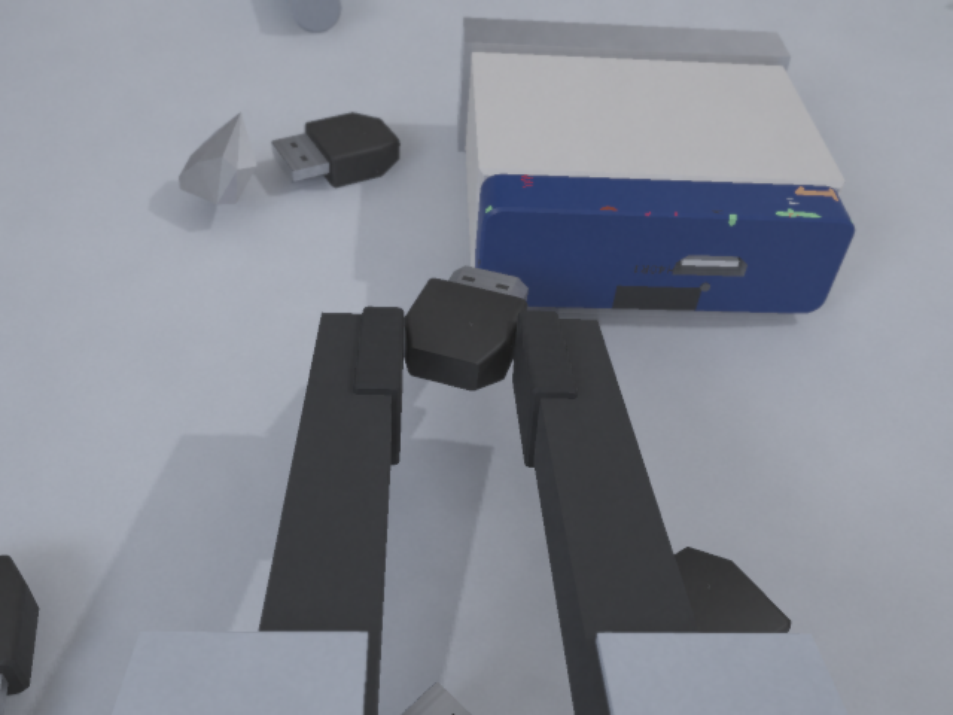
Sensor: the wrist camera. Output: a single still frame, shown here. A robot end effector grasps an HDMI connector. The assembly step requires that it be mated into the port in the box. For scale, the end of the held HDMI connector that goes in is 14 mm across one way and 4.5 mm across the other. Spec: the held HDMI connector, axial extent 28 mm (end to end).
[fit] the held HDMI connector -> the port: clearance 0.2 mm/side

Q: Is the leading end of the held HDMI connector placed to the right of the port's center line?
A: No

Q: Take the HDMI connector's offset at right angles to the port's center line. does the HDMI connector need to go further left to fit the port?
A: no

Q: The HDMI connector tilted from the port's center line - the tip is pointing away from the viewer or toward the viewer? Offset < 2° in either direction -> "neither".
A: Away

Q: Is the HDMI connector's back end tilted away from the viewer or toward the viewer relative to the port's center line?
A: Toward

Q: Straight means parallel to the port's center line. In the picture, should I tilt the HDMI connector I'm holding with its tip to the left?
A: Yes

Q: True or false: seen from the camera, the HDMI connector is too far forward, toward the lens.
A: True

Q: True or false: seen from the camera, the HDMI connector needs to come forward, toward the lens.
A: False
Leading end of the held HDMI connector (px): x=490, y=281
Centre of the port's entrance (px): x=711, y=265
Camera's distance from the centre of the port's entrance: 19.2 cm
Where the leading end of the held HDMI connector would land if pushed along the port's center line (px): x=488, y=237
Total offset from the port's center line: 45 mm
